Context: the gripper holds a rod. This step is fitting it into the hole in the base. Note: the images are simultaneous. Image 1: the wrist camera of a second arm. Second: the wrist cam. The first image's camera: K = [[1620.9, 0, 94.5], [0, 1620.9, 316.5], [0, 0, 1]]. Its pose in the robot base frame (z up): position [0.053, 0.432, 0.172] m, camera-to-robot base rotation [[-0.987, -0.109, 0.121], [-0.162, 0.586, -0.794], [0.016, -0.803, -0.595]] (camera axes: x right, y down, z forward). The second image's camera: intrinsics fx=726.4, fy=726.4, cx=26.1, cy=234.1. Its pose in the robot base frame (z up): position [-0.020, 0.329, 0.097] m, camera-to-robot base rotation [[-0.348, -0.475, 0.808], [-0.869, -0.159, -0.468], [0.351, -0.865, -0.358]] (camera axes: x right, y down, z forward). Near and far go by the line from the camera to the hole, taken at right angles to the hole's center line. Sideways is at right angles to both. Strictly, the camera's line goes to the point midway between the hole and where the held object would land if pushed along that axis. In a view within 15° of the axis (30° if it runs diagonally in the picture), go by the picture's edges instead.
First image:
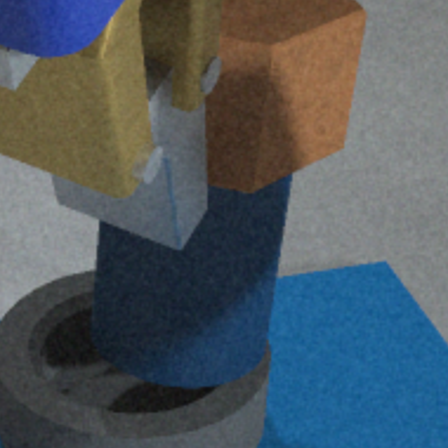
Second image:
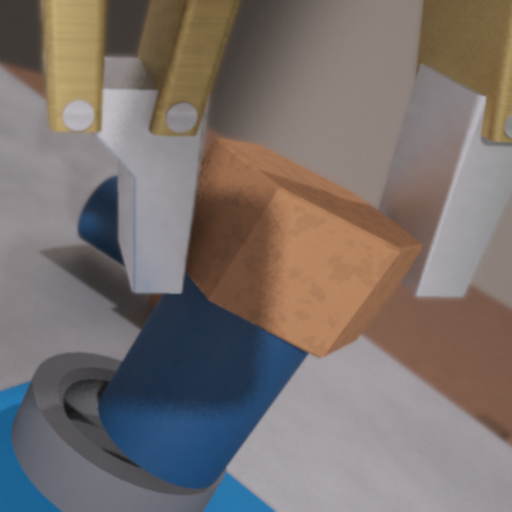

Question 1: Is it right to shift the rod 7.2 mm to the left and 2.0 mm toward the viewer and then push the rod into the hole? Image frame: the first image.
No. Tilt the rod's tail end 3° to the left and 3° toward the viewer, pivoting on its tip. Then make that move, and slide it straight in.
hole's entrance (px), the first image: (131, 347)
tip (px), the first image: (178, 335)
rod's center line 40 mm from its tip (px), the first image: (205, 105)
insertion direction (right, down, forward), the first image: [-0.02, 0.80, 0.60]
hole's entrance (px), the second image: (129, 415)
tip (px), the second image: (158, 434)
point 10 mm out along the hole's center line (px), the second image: (149, 377)
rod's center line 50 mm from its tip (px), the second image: (295, 229)
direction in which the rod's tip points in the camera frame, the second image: [-0.42, 0.83, 0.37]
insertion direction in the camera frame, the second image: [-0.35, 0.87, 0.36]
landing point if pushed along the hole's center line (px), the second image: (156, 439)
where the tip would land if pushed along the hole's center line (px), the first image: (177, 341)

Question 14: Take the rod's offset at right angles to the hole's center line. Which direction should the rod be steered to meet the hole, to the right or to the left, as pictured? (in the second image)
It should be steered to the left.

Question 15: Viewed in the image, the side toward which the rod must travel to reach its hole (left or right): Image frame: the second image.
Left
